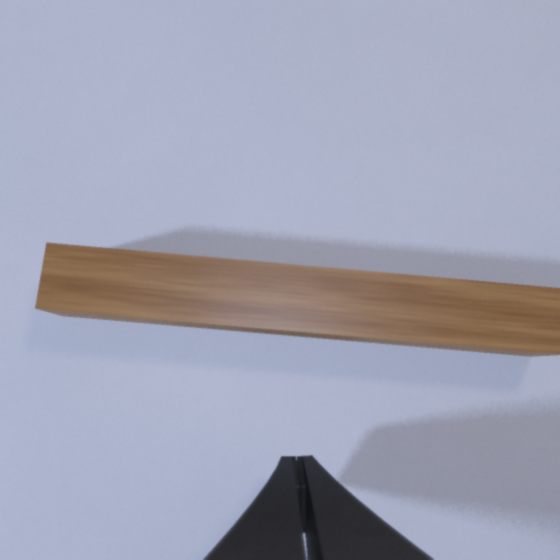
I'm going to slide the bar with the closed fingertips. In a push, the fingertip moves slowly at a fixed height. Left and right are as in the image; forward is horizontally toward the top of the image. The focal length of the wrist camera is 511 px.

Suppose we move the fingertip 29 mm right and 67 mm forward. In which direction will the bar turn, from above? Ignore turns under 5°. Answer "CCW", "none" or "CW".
CCW

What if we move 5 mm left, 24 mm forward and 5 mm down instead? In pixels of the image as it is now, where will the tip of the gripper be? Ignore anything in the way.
(279, 399)

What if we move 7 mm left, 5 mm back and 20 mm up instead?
(276, 511)

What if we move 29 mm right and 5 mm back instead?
(386, 493)

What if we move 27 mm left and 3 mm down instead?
(212, 476)
